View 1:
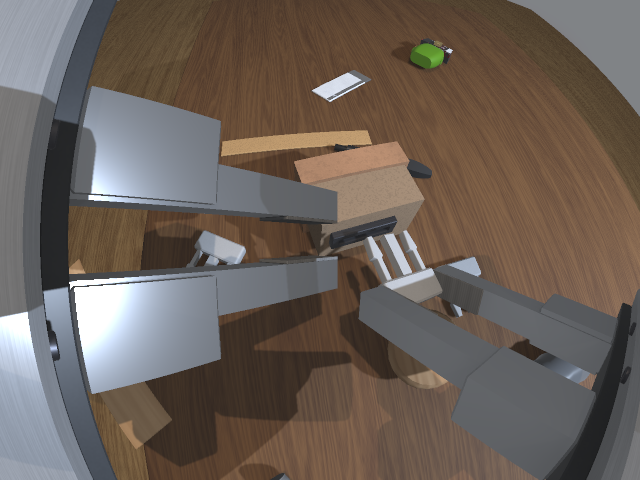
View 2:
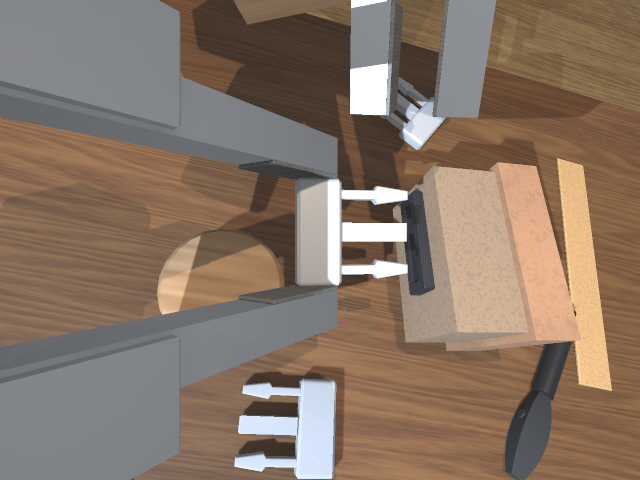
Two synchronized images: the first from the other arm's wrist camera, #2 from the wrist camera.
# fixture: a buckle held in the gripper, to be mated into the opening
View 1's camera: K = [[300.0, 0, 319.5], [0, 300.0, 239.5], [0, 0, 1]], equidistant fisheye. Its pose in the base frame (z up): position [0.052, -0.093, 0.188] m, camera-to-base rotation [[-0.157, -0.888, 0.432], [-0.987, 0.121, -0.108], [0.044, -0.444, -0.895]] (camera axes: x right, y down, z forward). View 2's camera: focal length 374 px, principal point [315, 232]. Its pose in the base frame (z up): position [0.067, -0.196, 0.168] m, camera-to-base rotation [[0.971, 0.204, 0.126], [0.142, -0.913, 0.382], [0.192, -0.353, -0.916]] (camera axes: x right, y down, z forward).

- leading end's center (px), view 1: [385, 235]
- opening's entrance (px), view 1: [364, 235]
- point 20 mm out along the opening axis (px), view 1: [378, 266]
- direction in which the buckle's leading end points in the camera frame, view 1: [-0.35, -0.86, 0.37]
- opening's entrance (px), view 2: [411, 242]
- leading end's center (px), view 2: [404, 232]
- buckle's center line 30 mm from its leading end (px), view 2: [318, 232]
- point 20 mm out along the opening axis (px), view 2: [363, 240]
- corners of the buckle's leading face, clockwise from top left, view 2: [402, 192], [407, 190], [407, 273], [402, 272]
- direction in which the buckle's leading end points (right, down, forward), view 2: [0.99, 0.00, 0.17]
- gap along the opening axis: 12 mm
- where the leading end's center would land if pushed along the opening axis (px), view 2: [435, 234]
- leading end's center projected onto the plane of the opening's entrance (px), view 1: [377, 216]

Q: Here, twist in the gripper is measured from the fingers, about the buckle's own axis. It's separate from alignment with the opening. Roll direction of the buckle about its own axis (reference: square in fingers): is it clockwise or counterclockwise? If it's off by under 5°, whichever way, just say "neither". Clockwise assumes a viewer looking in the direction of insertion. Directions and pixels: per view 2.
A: neither

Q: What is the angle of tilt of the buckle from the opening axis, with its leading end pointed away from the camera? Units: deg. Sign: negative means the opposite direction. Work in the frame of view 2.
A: -1

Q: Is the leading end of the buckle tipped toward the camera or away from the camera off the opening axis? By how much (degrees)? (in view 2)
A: toward, 1°

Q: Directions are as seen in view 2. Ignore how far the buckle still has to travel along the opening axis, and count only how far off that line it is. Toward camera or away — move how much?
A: 19 mm away from the camera.

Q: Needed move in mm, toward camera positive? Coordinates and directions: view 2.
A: -19 mm

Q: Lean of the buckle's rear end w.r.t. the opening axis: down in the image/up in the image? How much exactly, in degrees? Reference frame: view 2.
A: down, 3°

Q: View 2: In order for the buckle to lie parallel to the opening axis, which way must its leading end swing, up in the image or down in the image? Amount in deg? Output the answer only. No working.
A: down, 3°

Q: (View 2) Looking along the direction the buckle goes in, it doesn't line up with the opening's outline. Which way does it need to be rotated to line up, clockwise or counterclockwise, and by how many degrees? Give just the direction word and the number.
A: counterclockwise 21

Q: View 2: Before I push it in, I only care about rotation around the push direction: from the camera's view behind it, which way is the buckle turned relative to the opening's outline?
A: Clockwise

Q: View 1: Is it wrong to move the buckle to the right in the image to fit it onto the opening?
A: Yes

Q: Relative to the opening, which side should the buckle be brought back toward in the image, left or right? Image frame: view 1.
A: Left
